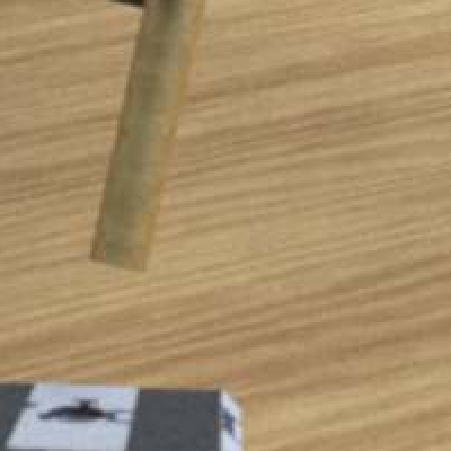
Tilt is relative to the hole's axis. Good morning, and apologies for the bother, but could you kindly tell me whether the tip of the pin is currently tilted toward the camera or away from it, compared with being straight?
Toward

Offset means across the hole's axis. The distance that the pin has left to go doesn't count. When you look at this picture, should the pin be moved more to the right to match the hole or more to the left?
left

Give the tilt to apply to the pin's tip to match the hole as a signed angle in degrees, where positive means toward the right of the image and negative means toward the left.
+12.0°

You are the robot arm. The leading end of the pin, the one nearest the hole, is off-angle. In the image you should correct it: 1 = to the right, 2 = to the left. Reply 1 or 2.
1

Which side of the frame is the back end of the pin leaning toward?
Right
